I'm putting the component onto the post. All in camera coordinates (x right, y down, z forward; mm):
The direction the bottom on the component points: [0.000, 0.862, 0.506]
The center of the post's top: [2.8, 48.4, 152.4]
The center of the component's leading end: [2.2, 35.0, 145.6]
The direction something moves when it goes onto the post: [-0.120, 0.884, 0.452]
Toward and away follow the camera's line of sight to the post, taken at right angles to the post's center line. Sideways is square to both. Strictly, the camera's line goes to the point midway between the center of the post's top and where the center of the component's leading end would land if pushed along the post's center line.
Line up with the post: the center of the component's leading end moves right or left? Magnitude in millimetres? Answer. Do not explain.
right, 2 mm

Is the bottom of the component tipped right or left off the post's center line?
right

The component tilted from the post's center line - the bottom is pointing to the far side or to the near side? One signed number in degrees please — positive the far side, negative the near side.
4
